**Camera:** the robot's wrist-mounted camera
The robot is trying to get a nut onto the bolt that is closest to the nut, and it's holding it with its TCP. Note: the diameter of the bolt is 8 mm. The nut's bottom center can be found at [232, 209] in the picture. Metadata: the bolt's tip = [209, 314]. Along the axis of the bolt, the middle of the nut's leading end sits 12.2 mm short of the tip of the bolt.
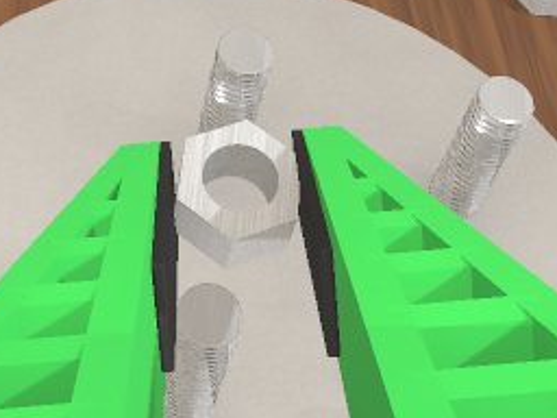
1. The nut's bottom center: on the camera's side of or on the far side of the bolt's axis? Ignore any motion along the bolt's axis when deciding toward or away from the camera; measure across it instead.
far side
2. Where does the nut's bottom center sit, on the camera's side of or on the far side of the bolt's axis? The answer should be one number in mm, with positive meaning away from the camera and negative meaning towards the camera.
7
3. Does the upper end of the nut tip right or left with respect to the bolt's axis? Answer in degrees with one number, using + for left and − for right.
1
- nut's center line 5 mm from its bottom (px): [238, 186]
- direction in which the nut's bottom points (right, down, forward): [-0.12, 0.68, 0.73]
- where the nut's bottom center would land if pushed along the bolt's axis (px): [217, 261]
